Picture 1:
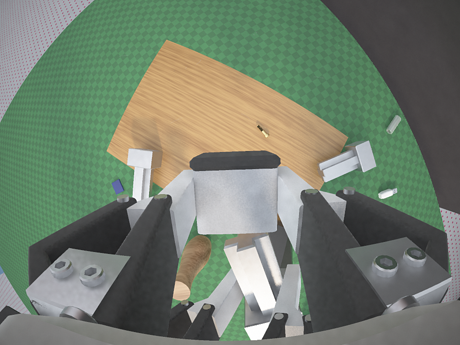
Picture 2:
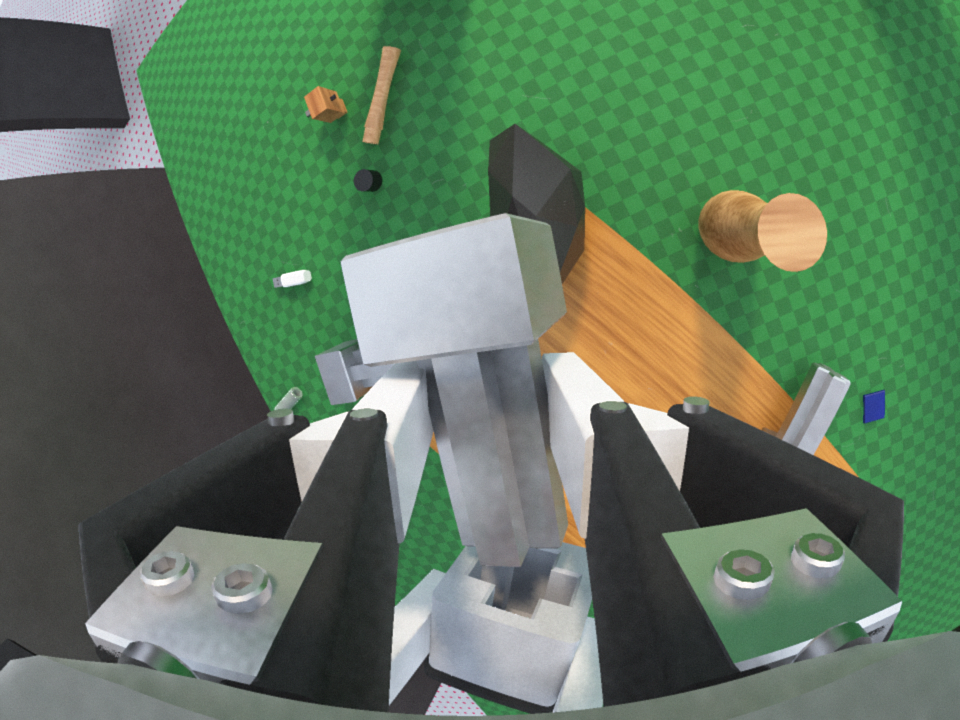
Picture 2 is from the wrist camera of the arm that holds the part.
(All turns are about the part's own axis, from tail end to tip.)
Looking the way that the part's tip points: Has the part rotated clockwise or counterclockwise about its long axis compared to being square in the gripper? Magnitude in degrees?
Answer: 20° clockwise
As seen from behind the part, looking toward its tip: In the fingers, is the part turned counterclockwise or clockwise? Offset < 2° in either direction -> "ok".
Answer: Clockwise
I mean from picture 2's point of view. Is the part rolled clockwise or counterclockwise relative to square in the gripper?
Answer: Clockwise
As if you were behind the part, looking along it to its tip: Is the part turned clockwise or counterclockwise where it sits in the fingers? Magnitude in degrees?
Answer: 20° clockwise
